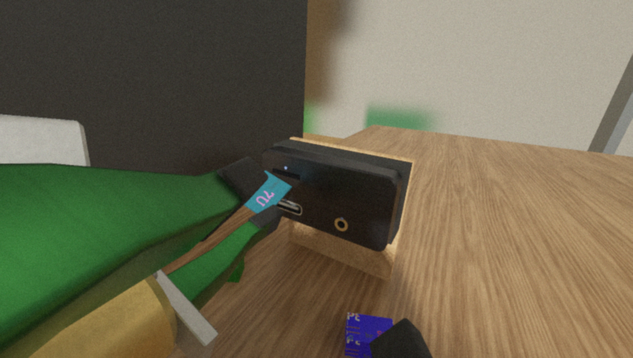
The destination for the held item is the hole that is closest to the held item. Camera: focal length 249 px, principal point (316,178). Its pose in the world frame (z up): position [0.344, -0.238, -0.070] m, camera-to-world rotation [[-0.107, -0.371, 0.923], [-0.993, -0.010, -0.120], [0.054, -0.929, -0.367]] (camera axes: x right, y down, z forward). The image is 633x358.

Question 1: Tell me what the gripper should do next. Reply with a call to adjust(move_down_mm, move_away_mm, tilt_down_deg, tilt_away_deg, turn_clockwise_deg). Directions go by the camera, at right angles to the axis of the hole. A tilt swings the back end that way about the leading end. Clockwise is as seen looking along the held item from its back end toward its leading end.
adjust(-1.3, -0.9, -17, -12, -21)
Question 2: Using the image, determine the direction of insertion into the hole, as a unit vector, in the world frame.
[0.80, -0.60, 0.00]
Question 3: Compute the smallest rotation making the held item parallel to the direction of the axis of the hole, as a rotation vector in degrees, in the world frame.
[12, 17, 1]
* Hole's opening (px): (285,173)
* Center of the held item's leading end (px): (278,179)
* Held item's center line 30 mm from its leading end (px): (251,206)
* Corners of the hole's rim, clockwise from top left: (272,167), (300,175), (300,180), (272,172)
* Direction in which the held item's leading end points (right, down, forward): [0.50, -0.60, 0.62]
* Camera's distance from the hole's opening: 19.2 cm
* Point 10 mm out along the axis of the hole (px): (277,177)
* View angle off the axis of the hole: 42 degrees
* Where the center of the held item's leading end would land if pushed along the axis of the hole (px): (285,175)
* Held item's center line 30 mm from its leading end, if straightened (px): (248,192)
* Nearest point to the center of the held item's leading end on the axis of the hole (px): (278,177)
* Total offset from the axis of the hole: 2 mm
